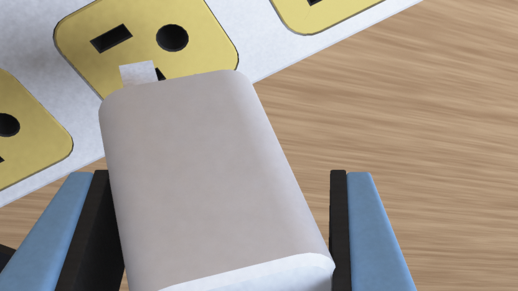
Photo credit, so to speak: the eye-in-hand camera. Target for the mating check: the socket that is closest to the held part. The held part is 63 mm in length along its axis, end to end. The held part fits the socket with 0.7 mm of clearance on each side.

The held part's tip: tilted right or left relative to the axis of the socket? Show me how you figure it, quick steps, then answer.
Tip at [167, 87]
50 mm back along its center line: [224, 273]
If it were straight, that would be at [168, 283]
The difference has a component of 56.0 px right
At about 6.82 px/mm, that's 56.0 / 6.82 = 8.2 mm
Its back end leans asin(8.2 / 50) = 9° that way, so its tip points left
Final answer: Left
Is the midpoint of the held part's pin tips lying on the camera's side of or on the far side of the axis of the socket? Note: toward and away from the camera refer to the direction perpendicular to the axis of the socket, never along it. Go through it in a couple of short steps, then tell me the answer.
Tip at [167, 87], socket at [149, 50]
Gap along the axis ≈ 17.1 mm
Pushed straight in, it lands at [167, 41]
Its miss has a component of 9.4 px towards the camera
Scale that way ≈ 4.0 px/mm
Offset = 9.4 / 4.0 = 2.4 mm
Final answer: Camera's side
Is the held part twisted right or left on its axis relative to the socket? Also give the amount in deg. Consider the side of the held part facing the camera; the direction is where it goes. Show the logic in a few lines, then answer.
Across its tip, its midline runs from [125, 95] to [208, 80]
Matched to the socket, that would run from [132, 108] to [202, 66]
So it's rolled about 25° right
Final answer: Right, 25 degrees
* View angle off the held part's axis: 35 degrees
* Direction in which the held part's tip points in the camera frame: [-0.31, -0.64, 0.70]
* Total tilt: 10 degrees
